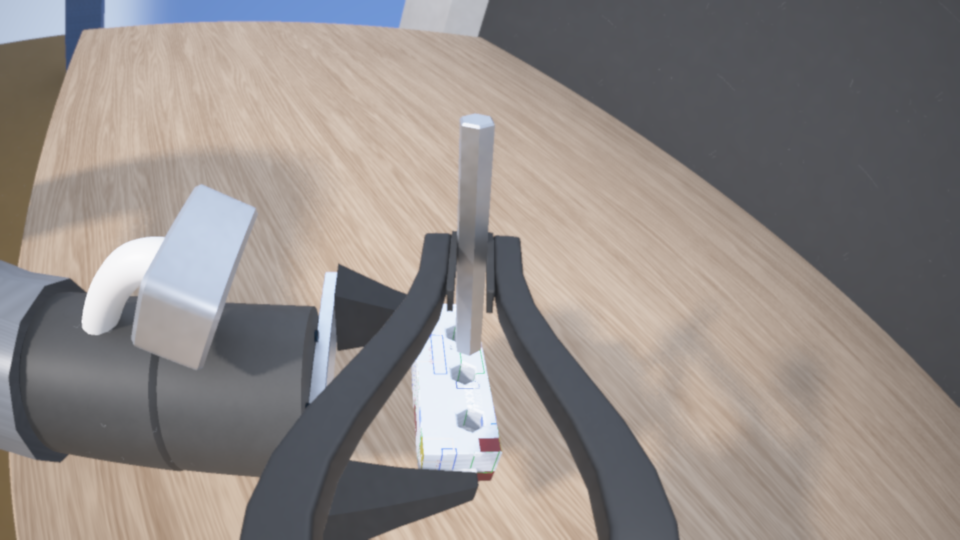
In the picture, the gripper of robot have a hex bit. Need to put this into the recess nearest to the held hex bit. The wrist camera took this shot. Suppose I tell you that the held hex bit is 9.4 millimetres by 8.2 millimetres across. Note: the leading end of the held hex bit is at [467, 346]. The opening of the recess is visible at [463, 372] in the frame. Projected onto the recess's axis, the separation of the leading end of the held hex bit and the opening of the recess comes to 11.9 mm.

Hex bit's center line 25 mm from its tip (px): [470, 292]
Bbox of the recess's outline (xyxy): [451, 362, 476, 383]
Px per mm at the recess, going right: 2.8
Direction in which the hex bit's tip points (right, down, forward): [-0.04, 0.78, 0.62]
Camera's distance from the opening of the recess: 18.2 cm
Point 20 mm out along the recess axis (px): [472, 334]
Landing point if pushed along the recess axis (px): [463, 369]

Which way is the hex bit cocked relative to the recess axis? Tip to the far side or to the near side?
Far side

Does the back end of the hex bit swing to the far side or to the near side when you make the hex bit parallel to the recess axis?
Far side

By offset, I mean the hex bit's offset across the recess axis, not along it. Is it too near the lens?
No

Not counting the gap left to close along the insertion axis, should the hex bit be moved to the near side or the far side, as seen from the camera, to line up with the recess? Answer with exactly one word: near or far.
near

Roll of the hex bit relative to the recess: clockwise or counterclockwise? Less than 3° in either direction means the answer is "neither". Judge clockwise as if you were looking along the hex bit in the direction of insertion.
neither

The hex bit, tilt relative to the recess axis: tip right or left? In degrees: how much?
6.7° right

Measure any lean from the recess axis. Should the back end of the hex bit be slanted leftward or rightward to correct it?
It should be slanted rightward.
